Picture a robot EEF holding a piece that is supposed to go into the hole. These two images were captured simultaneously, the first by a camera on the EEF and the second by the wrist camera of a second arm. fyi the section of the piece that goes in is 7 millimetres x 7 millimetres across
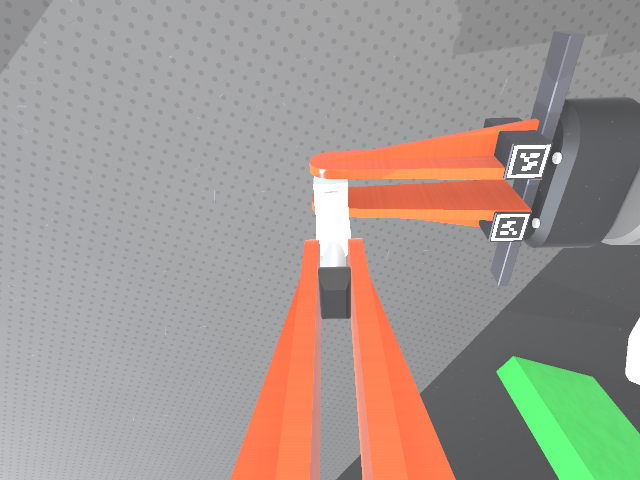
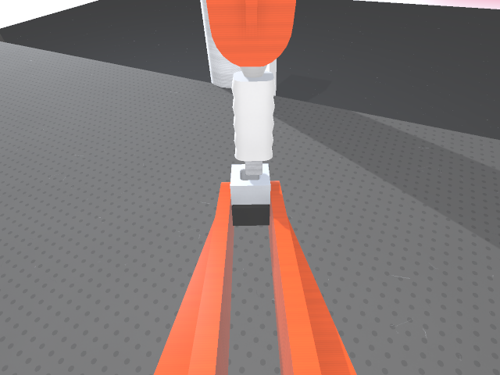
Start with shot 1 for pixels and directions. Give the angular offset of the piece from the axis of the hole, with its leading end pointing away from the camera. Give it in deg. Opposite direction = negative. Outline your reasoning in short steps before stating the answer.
If it were straight, the piece would be seen about 28° from end-on
It's seen about 27° from end-on
Its rear end leans 28 - 27 = 1° nearer to the camera, so its leading end points further from the camera
Final answer: 1
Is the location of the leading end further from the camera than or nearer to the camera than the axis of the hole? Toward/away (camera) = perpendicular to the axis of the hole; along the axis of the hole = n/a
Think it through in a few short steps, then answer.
Shot 1: leading end at [332, 198], hole at [331, 199]
Shot 2: leading end at [253, 170], hole at [250, 174]
Let g be the gap along the axis, d the offset away from shot 1's camera, and s the offset to the right in shot 1
s ≈ 0.5 mm
In shot 1 it looks -0.4 mm out along the axis: 0.47 g + 0.88 d = -0.4
In shot 2 it looks 1.5 mm out along the axis: 0.83 g - 0.56 s = 1.5
Solving: g = 2.1 mm, d = -1.6 mm
Final answer: nearer
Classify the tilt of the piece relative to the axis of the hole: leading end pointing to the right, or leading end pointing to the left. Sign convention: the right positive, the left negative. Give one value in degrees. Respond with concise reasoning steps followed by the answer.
Leading end at [332, 198]
50 mm back along its center line: [334, 261]
If it were straight, that would be at [334, 262]
The difference has a component of 0.7 px to the left
At about 2.75 px/mm, that's 0.7 / 2.75 = 0.3 mm
Its rear end leans asin(0.3 / 50) = 0° that way
Final answer: 0
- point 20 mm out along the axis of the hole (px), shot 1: [331, 220]
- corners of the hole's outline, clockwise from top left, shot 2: [240, 169], [259, 168], [259, 179], [240, 179]
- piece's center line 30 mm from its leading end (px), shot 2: [253, 99]
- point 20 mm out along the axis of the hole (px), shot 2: [249, 130]
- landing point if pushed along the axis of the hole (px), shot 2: [253, 174]
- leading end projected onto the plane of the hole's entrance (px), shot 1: [332, 196]
